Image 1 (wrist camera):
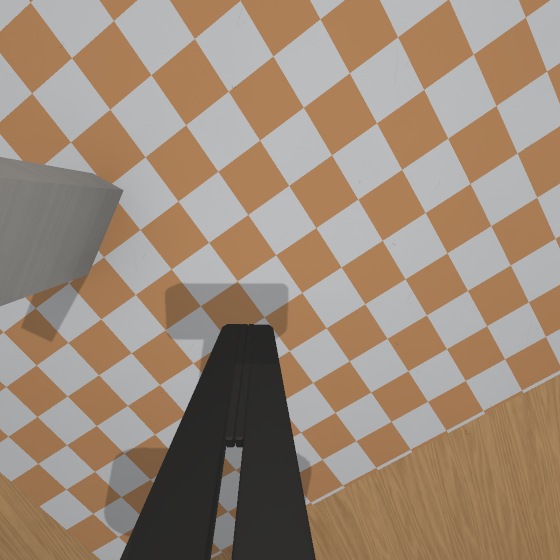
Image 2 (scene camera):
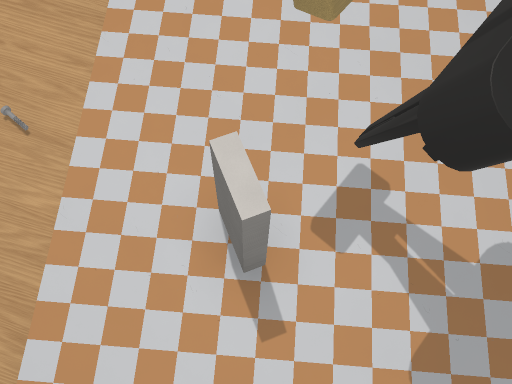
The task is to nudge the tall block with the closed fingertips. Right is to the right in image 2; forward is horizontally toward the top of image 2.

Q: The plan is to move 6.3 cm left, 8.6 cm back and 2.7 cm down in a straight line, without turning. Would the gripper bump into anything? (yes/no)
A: no
